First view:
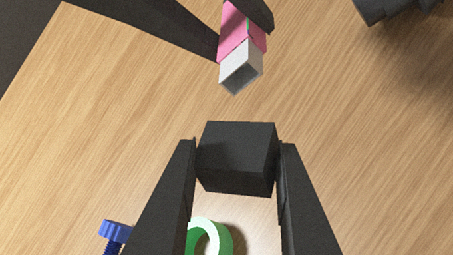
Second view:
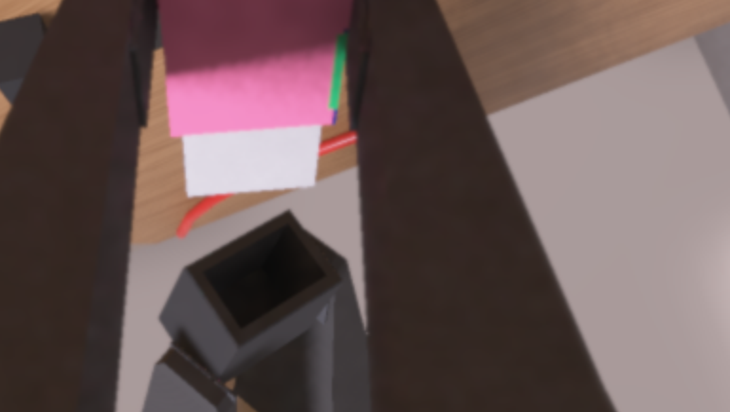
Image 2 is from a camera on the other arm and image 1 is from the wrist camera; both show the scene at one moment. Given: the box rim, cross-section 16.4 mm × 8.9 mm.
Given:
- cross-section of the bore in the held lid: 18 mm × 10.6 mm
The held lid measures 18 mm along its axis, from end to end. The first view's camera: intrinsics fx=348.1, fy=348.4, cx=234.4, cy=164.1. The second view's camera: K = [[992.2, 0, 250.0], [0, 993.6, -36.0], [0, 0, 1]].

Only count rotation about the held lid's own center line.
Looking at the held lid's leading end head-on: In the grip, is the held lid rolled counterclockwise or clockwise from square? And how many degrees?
Clockwise, 16°
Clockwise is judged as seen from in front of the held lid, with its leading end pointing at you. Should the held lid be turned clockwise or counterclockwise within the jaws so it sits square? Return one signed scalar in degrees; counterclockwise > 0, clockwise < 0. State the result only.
16
